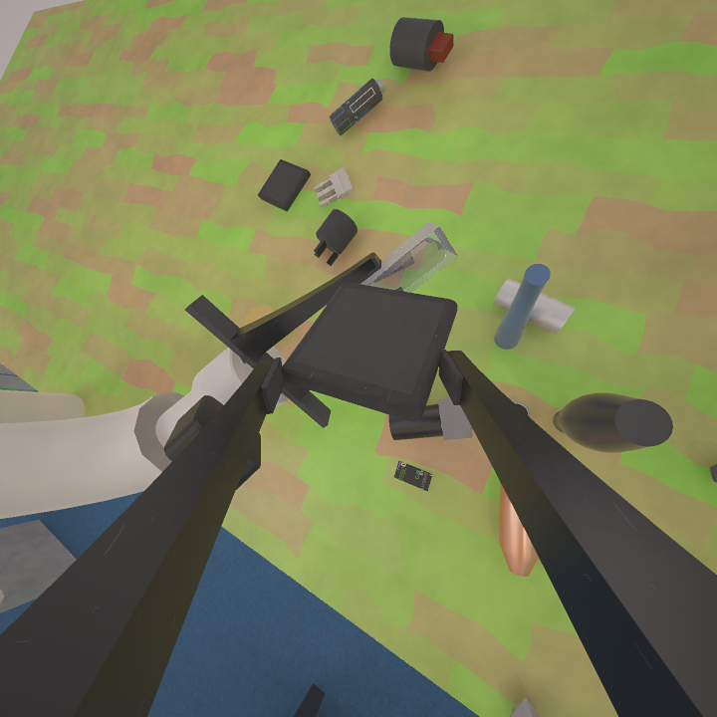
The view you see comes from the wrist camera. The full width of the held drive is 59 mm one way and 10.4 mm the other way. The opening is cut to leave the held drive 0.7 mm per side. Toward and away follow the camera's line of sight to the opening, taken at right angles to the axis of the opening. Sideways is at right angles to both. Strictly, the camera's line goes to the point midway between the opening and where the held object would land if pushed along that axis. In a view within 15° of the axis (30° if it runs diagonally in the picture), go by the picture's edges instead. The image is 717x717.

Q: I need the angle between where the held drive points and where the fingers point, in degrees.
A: 34
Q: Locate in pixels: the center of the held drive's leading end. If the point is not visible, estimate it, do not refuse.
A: (396, 297)
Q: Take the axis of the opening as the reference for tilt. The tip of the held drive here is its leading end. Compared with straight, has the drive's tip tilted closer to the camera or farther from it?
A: Closer to the camera.
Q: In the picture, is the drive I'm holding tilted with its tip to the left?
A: No
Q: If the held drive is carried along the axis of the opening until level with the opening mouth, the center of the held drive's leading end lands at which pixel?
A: (390, 286)
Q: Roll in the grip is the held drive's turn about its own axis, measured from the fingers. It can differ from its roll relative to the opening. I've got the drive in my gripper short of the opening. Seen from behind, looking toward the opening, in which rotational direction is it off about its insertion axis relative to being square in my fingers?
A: Counter-clockwise
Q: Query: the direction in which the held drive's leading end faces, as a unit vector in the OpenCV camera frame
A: [0.39, -0.72, 0.57]
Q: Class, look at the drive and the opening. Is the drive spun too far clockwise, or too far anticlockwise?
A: clockwise
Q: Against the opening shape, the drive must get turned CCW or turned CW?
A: CCW
